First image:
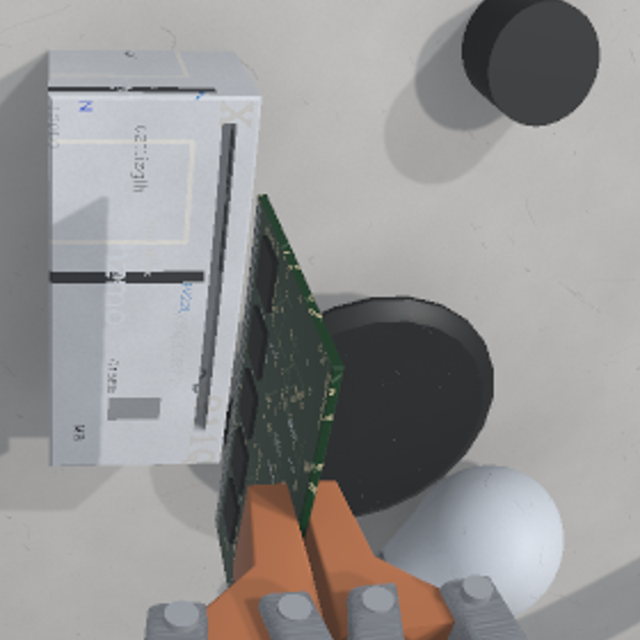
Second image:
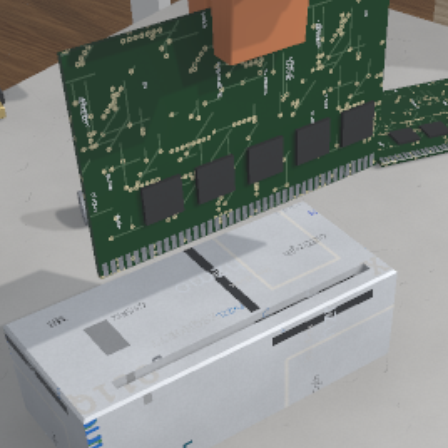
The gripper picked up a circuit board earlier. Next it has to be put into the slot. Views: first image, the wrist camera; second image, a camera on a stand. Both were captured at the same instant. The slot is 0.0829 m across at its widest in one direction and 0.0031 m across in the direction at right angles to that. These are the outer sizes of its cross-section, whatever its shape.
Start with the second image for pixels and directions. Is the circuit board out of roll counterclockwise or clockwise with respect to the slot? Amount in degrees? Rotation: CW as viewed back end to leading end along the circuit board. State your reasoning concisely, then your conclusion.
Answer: Across its leading end, its midline runs from (106, 275) to (369, 166)
Matched to the slot, that would run from (106, 275) to (369, 166)
So it's rolled about 0°
Answer: 0 deg
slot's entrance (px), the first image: (214, 292)
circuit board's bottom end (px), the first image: (239, 376)
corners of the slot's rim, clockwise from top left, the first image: (222, 125), (236, 125), (205, 428), (193, 429)
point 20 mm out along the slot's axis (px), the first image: (228, 341)
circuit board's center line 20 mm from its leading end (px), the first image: (257, 442)
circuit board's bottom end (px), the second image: (247, 216)
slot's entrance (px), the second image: (249, 321)
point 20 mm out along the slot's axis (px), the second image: (247, 261)
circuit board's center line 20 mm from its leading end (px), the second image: (244, 142)
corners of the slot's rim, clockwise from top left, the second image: (112, 381), (362, 263), (369, 269), (118, 388)
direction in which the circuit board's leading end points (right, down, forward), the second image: [-0.02, 0.68, 0.73]
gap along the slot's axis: 33.2 mm
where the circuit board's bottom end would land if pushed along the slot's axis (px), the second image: (250, 320)
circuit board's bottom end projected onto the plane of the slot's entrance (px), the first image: (214, 290)
